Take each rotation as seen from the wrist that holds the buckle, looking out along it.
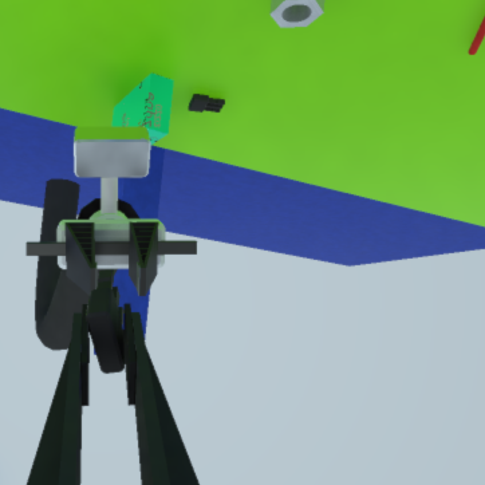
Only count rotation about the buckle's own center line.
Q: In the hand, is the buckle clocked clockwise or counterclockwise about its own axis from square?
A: Counterclockwise
